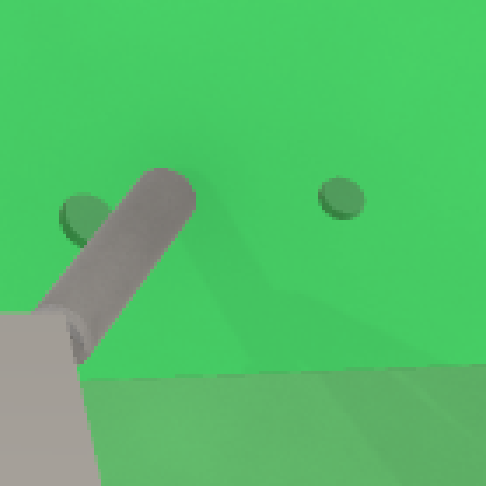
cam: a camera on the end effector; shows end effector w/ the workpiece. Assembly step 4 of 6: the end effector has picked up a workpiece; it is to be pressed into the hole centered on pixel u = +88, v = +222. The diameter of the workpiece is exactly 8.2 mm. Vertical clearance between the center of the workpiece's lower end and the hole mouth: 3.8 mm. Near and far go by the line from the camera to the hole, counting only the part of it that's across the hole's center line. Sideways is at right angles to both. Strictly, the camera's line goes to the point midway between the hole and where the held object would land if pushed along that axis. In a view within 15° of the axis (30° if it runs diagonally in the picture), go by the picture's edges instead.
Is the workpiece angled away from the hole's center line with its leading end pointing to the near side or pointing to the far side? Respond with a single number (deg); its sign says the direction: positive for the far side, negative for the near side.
-1

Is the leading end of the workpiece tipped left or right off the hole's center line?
left

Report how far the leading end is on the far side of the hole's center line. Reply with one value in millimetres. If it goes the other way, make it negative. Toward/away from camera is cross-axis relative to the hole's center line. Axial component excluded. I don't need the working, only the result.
-14

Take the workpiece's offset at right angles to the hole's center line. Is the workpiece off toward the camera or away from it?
toward

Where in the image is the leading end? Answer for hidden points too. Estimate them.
[168, 193]

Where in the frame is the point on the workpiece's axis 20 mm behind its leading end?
[110, 269]

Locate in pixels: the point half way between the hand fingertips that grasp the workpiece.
[28, 373]

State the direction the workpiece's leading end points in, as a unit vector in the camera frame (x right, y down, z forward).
[0.43, -0.49, 0.76]

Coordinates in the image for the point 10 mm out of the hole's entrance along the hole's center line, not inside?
[58, 255]

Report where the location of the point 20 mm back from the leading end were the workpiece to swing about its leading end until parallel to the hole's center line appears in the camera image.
[109, 263]

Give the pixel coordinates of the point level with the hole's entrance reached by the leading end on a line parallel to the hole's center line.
[178, 181]
